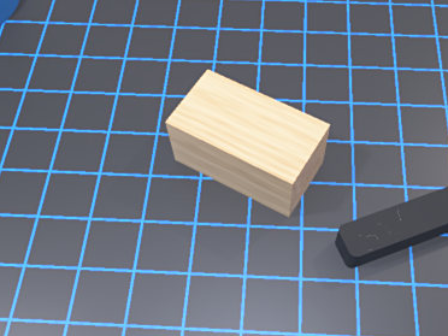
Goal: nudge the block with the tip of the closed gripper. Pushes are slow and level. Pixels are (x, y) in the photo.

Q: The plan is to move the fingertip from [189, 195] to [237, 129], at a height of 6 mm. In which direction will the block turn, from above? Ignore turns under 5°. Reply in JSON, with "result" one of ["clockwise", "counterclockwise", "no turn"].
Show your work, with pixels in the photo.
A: In the photo, it goes mostly up.
The center of mass is at [248, 143]. Projected to the push's height, it's at [248, 156].
The push's line passes left of the center of mass.
Pushing up, left of the center of mass, turns it clockwise.
Answer: {"result": "clockwise"}
